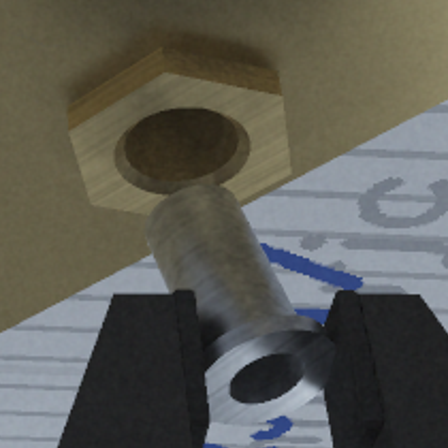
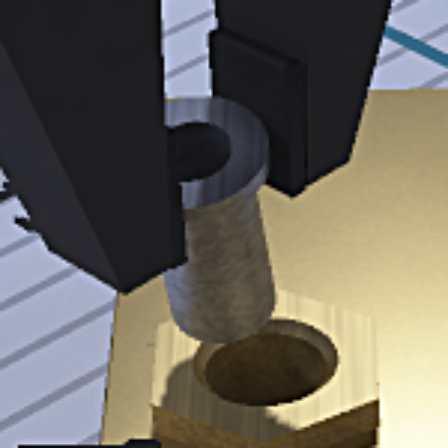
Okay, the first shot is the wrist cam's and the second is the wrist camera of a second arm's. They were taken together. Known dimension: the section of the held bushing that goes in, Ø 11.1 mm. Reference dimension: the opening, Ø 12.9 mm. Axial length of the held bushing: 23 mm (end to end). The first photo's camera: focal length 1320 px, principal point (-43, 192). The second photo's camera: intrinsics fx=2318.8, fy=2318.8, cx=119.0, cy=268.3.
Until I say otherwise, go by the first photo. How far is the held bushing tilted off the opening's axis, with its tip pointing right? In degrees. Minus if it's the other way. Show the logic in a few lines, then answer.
Tip at (191, 220)
20 mm back along its center line: (256, 356)
If it were straight, that would be at (210, 373)
The difference has a component of 47.3 px right
At about 9.89 px/mm, that's 47.3 / 9.89 = 4.8 mm
Its back end leans asin(4.8 / 20) = 14° that way, so its tip points left
So: -14
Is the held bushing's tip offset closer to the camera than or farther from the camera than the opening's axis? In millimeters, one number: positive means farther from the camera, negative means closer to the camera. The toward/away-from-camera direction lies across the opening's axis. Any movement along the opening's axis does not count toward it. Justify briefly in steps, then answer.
The first photo: tip at (191, 220), opening at (181, 153)
The second photo: tip at (223, 302), opening at (265, 360)
Let g be the gap along the axis, d the offset away from the first photo's camera, and s the offset to the right in the first photo
s ≈ 0.2 mm
In the first photo it looks 7.7 mm out along the axis: 0.77 g + 0.64 d = 7.7
In the second photo it looks -4.0 mm across the axis (right is positive): -0.81 d - 0.59 s = -4.0
Solving: g = 6.0 mm, d = 4.8 mm
So: 4.8
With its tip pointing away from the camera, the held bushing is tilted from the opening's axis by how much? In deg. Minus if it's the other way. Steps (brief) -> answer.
If it were straight, the held bushing would be seen about 53° from end-on
It's seen about 50° from end-on
Its back end leans 53 - 50 = 3° closer to the camera, so its tip points farther from the camera
So: 3
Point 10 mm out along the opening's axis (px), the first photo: (190, 223)
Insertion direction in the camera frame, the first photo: [0.01, -0.78, 0.63]
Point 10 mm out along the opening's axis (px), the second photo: (260, 283)
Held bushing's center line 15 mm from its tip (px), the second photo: (203, 206)
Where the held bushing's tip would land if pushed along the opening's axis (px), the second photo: (226, 347)
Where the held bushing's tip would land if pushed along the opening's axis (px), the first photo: (186, 179)
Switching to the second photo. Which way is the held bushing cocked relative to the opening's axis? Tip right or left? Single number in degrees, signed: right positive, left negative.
5
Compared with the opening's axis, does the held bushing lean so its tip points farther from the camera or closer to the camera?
Farther
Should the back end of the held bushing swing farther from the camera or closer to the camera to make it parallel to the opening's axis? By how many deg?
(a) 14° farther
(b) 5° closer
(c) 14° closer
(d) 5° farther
a
